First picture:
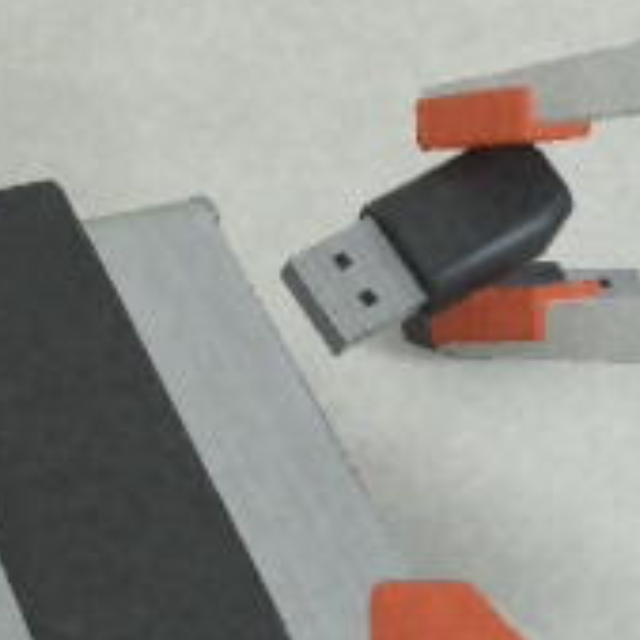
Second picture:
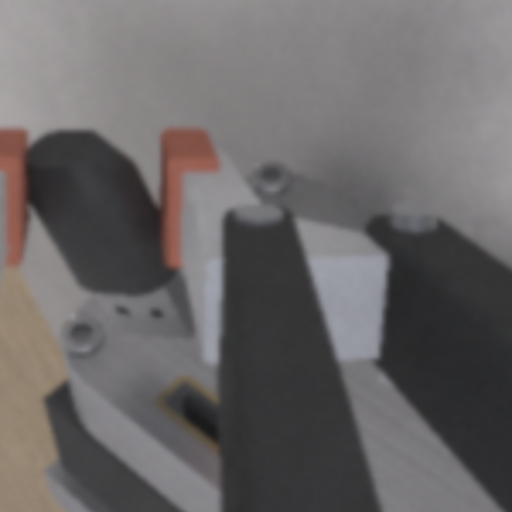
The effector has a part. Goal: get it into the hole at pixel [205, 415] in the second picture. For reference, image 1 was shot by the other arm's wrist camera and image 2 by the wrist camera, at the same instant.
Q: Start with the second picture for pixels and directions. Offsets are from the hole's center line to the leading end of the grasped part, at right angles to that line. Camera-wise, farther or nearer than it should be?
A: Farther
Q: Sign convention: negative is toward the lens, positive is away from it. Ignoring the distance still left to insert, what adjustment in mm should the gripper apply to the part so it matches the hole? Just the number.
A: -9.4
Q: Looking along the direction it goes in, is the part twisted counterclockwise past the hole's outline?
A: Yes.
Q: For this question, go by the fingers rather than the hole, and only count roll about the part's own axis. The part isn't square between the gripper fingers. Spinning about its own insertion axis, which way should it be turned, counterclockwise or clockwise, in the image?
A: counterclockwise
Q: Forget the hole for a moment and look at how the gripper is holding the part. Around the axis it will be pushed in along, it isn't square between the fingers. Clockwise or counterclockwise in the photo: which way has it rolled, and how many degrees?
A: clockwise, 24 degrees
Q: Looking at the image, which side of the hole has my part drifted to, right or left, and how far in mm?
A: Left, 5.1 mm
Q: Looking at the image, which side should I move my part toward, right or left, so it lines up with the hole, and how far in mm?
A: Right, 5.1 mm
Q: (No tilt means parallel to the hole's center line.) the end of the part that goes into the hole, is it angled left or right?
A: right
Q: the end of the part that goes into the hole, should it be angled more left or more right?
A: left
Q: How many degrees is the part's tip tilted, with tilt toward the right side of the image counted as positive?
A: 15°
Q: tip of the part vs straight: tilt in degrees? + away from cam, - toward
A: -5°
